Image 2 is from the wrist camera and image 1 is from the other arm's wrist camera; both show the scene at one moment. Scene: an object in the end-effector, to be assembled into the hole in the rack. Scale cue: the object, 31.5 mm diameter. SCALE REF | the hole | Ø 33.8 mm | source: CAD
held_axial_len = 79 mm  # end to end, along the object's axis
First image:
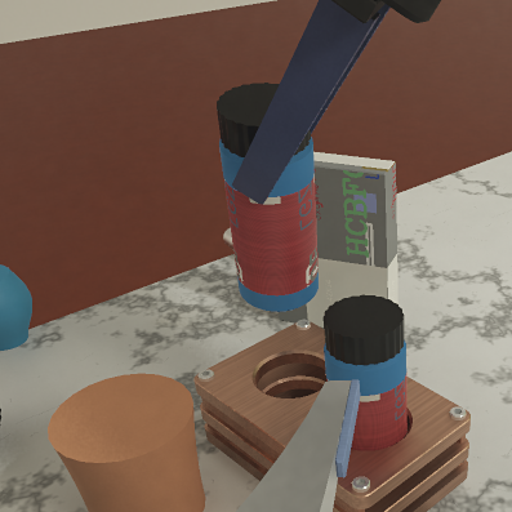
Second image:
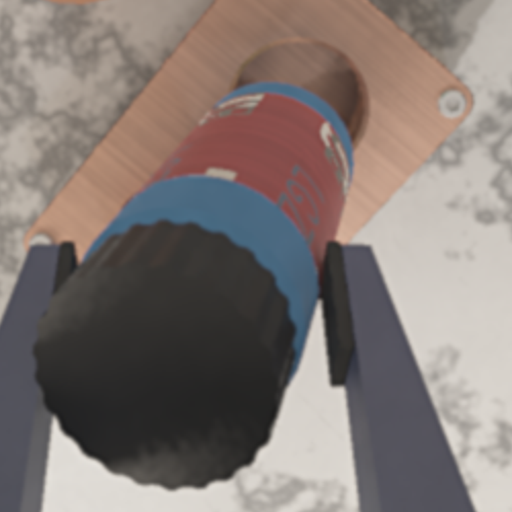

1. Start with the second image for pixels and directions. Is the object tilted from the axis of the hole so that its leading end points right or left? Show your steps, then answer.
Leading end at (275, 156)
50 mm back along its center line: (214, 267)
If it were straight, that would be at (269, 247)
The difference has a component of 55.4 px left
At about 6.89 px/mm, that's 55.4 / 6.89 = 8.0 mm
Its rear end leans asin(8.0 / 50) = 9° that way, so its leading end points right
So: Right
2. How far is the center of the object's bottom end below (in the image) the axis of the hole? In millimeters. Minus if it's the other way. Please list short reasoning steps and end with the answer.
Leading end at (275, 156), hole at (297, 109)
Gap along the axis ≈ 46.2 mm
Pushed straight in, it lands at (278, 108)
Its miss has a component of 0.7 px up in the image
Scale that way ≈ 3.89 px/mm
Offset = 0.7 / 3.89 = 0.2 mm
So: -0.2
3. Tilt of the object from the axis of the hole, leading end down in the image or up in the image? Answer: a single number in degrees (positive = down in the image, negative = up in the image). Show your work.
Leading end at (275, 156)
50 mm back along its center line: (214, 267)
If it were straight, that would be at (269, 247)
The difference has a component of 24.2 px down in the image
At about 6.49 px/mm, that's 24.2 / 6.49 = 3.7 mm
Its rear end leans asin(3.7 / 50) = 4° that way, so its leading end points up in the image
So: -4
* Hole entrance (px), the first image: (293, 373)
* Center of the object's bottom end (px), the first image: (279, 289)
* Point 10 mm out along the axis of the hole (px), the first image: (291, 354)
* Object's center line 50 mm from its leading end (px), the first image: (270, 181)
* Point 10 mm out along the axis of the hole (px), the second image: (297, 117)
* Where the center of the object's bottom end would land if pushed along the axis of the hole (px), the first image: (290, 379)
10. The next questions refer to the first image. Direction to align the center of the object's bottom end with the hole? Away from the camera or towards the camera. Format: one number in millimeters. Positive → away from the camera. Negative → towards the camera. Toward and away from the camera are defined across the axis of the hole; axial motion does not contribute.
+4.6
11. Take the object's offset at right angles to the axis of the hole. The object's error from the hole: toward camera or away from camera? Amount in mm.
Toward camera, 4.6 mm.
